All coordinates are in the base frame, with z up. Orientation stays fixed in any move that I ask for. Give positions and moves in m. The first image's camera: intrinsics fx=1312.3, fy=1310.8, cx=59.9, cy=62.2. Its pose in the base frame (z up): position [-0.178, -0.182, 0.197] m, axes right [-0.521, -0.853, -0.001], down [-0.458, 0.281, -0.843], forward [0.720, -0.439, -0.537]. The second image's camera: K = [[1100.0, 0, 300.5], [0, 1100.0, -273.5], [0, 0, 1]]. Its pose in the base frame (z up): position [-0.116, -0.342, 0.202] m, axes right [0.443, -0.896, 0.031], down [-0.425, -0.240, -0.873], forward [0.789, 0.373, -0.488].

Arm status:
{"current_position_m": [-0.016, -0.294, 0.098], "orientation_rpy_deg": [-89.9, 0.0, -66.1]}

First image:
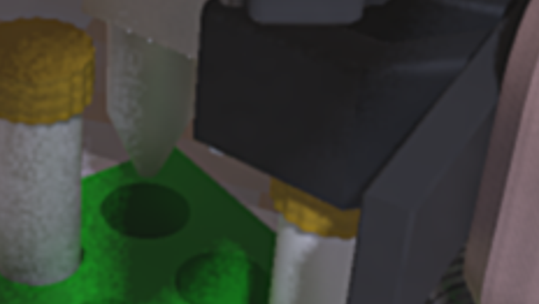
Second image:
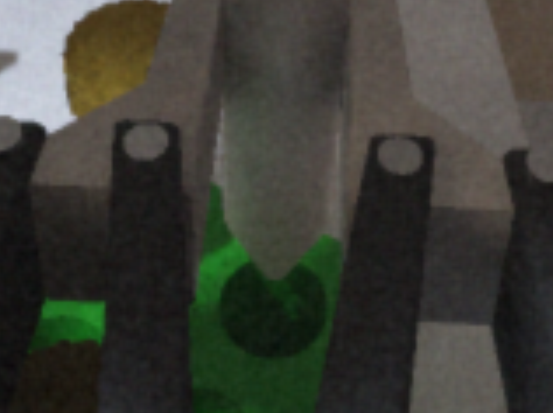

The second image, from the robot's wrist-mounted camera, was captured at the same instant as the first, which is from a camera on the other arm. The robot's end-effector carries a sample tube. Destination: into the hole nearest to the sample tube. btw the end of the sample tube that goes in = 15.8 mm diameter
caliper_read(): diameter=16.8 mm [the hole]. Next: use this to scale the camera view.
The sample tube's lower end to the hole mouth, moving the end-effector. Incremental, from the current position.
[0.000, 0.000, -0.009]

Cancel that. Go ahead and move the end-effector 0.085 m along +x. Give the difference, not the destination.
[0.085, 0.000, 0.000]

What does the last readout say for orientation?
[-89.9, 0.0, -66.1]
